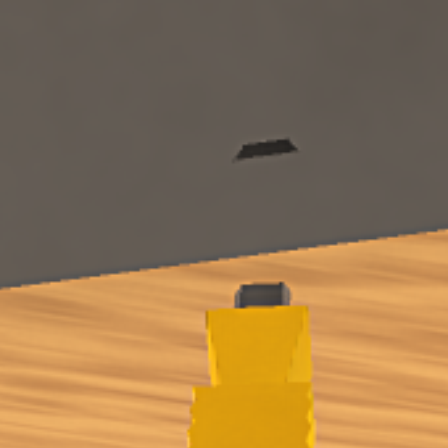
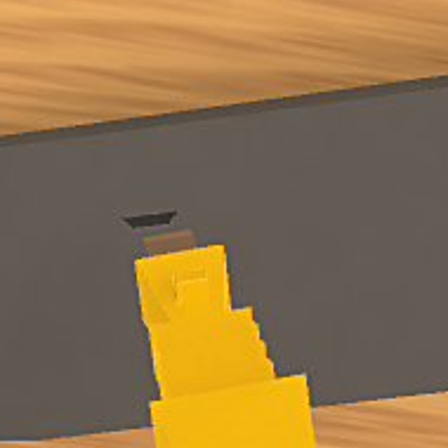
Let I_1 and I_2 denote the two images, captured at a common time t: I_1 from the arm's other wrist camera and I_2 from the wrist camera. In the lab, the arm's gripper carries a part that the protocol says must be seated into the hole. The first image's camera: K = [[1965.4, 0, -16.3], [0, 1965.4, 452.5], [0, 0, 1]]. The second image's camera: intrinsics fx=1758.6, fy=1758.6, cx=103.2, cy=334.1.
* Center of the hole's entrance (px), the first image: [266, 149]
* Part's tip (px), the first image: [262, 287]
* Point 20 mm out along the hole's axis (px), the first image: [293, 250]
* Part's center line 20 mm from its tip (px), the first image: [254, 414]
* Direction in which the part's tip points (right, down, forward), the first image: [0.15, -0.55, 0.82]
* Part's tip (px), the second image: [167, 236]
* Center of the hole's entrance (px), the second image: [150, 221]
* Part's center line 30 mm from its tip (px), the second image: [223, 405]
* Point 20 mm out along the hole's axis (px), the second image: [151, 322]
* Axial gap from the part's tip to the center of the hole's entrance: 14.5 mm
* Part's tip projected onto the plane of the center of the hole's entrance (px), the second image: [164, 168]
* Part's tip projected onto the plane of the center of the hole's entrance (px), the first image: [245, 212]
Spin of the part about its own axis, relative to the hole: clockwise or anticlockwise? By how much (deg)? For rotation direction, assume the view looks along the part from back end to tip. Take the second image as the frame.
Clockwise, 1°
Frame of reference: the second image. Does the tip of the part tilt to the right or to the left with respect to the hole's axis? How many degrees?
Left, 8°
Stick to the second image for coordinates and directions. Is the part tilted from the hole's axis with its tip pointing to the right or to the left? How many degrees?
Left, 8°
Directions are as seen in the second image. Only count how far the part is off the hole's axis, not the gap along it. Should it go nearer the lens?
No
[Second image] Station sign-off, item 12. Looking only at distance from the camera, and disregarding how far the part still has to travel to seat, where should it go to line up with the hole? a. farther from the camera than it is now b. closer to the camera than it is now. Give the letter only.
a
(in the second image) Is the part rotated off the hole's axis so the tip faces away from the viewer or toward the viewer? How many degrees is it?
Away, 1°
